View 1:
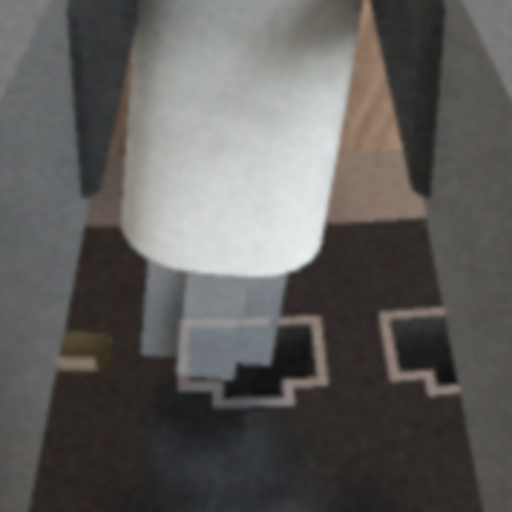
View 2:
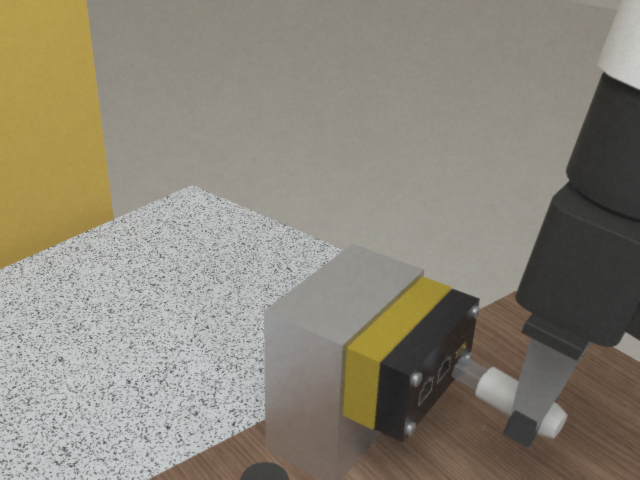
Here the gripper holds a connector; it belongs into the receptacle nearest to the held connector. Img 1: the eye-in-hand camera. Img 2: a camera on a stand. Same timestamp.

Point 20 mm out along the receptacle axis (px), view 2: (480, 385)

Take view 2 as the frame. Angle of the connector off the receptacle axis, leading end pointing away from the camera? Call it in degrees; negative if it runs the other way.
1
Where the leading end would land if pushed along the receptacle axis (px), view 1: (208, 371)
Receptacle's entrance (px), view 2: (444, 369)
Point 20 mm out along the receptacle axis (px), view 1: (252, 217)
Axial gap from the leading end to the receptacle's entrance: 5.7 mm
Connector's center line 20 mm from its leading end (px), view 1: (227, 177)
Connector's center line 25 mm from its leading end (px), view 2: (501, 391)

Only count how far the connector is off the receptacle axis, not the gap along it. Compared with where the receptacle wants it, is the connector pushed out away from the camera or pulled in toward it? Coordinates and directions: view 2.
Pushed out

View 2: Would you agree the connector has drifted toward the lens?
No
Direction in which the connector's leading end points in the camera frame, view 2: [-0.75, -0.42, 0.50]
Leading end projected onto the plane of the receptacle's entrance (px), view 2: (448, 361)
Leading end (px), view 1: (206, 337)
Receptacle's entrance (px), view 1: (251, 352)

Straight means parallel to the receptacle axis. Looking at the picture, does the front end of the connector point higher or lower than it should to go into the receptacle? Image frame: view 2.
higher

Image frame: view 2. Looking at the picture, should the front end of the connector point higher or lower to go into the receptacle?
lower
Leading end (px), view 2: (458, 366)
